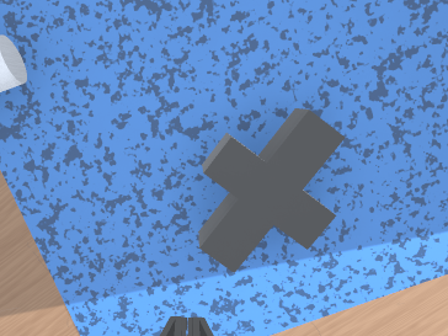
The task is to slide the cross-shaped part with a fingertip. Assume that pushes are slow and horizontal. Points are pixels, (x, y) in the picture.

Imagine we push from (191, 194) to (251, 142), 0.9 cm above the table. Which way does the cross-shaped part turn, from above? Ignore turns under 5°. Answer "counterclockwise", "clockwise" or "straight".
clockwise
